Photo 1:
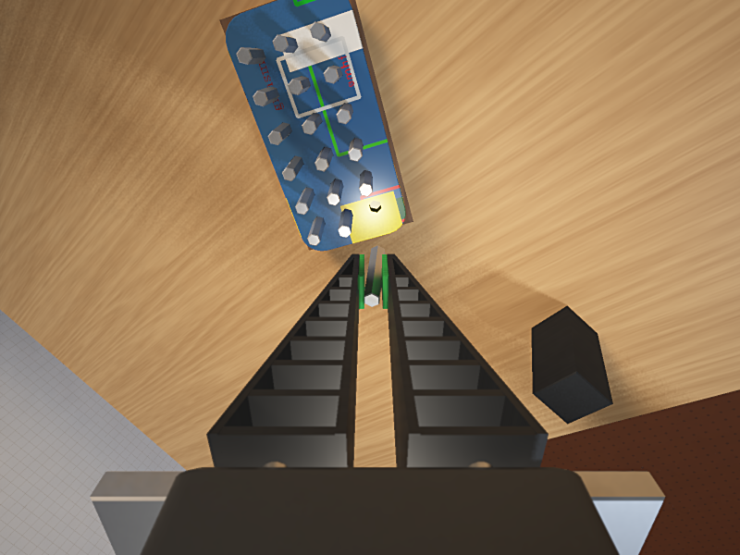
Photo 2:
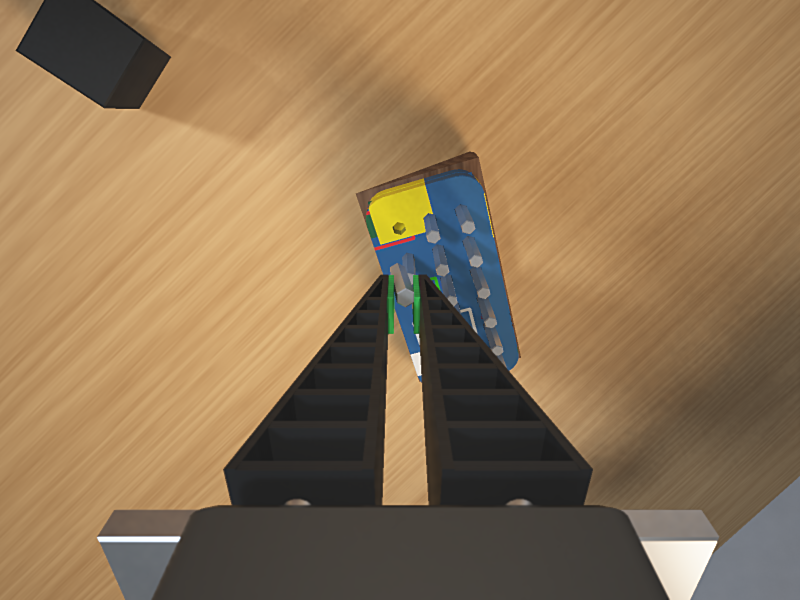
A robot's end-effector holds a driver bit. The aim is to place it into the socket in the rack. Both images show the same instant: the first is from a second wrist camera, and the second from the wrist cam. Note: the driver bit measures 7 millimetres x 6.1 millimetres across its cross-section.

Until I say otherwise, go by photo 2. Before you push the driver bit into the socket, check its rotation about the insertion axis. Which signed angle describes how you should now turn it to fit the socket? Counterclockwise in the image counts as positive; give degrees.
+16.4°

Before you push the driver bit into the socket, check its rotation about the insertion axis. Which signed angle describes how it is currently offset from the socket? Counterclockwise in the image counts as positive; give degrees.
-16.4°

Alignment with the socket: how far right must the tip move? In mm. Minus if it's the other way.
1

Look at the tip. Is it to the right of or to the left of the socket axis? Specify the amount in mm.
1 mm left

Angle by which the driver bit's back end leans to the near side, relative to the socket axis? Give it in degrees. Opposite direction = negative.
8.2

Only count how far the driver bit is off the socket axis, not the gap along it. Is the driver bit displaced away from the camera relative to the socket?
No

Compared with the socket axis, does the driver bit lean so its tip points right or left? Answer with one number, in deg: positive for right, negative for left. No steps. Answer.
-4.8

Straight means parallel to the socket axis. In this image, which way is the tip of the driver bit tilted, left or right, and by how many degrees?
Left, 4.8 degrees
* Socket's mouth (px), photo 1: (375, 206)
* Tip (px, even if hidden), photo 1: (378, 251)
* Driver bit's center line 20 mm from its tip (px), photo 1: (374, 277)
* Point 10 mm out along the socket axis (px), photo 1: (375, 212)
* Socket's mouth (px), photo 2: (399, 228)
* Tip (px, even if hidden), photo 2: (397, 270)
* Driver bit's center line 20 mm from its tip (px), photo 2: (401, 284)
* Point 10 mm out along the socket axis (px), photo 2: (399, 234)
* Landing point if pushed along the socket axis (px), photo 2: (398, 225)
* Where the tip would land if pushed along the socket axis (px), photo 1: (376, 209)
